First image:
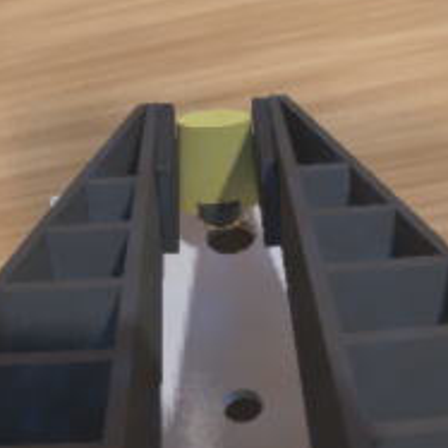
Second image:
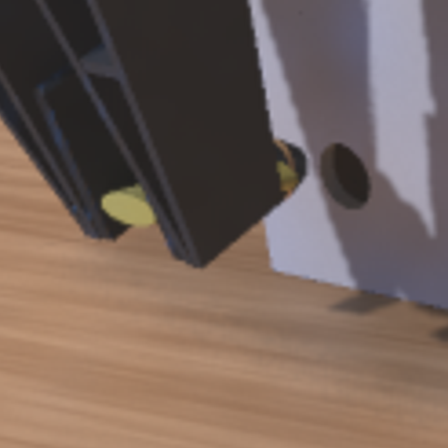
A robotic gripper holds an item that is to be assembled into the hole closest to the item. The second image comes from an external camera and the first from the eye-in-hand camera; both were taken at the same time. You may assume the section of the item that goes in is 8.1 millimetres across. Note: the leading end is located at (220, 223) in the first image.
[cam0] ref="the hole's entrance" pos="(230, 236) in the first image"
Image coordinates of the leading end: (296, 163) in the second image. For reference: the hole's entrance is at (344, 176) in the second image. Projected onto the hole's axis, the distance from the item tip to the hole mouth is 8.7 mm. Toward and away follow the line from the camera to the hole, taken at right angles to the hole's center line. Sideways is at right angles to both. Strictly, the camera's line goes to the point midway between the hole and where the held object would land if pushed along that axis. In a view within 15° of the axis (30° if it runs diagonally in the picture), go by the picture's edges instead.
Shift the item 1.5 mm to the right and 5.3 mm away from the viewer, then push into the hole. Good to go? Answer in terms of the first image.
No. Swing the item's rear end 3° to the left and 8° away from the viewer, pivoting on its leading end. Then make that move, and push it straight in.
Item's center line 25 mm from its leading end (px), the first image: (214, 123)
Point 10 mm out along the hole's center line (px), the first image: (224, 196)
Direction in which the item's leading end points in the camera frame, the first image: [0.01, 0.64, 0.77]
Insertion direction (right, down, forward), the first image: [0.08, 0.73, 0.67]
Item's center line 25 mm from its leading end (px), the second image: (136, 207)
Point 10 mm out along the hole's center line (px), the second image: (290, 205)
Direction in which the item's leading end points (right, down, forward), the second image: [0.67, -0.14, 0.73]
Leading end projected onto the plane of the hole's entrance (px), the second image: (344, 138)
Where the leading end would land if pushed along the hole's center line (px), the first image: (225, 258)
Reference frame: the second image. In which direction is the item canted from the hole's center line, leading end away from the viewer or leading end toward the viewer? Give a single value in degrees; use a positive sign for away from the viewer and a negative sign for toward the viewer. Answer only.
0
